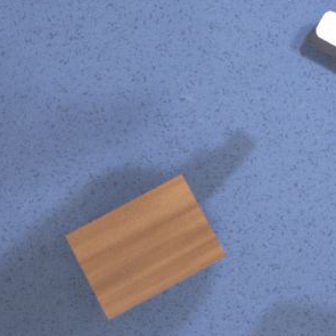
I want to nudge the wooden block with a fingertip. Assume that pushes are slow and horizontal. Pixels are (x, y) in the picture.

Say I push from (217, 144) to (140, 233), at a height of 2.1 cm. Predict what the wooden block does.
It slides, and turns counterclockwise by about 25° (seen from above).
